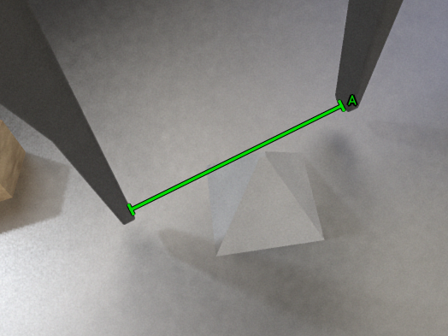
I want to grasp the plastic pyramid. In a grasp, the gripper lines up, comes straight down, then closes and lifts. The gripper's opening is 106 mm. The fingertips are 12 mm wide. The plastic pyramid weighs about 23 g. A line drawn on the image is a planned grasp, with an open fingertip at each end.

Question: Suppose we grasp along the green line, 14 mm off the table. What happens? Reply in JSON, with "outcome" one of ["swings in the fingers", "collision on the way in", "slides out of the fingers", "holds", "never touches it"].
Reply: {"outcome": "slides out of the fingers"}
